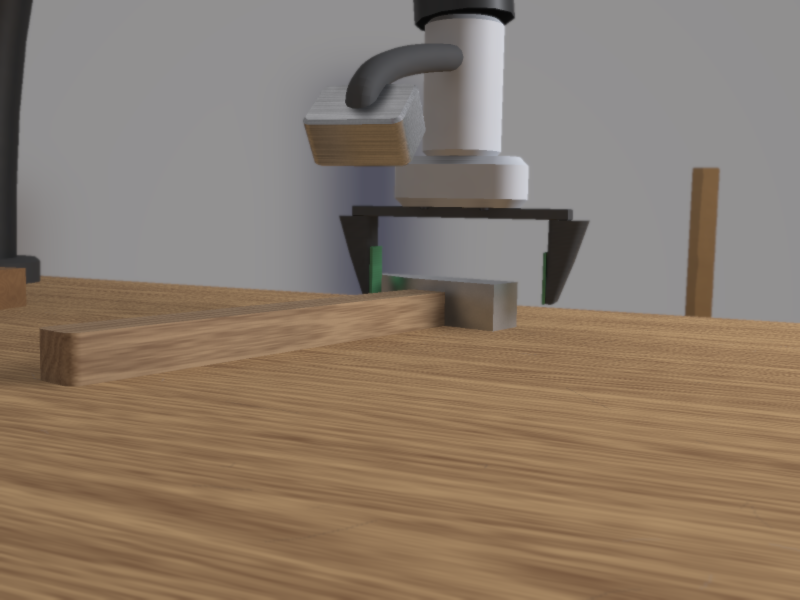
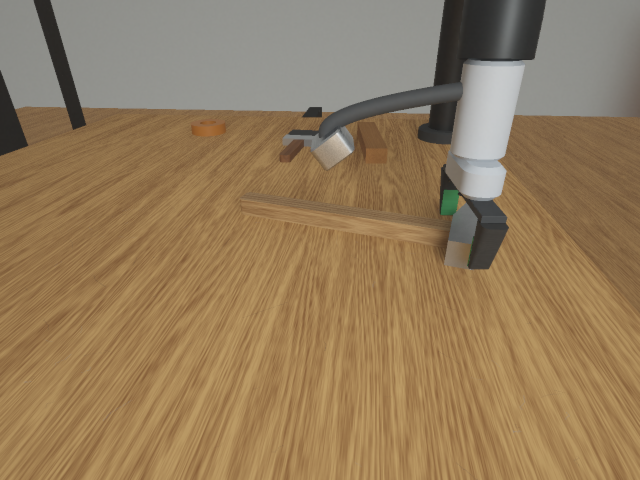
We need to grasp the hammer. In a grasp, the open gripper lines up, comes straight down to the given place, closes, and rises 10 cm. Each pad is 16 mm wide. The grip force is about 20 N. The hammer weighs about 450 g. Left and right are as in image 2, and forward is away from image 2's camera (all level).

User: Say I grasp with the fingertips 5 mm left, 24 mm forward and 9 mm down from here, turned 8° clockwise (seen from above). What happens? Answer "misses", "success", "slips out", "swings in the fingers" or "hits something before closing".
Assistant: hits something before closing
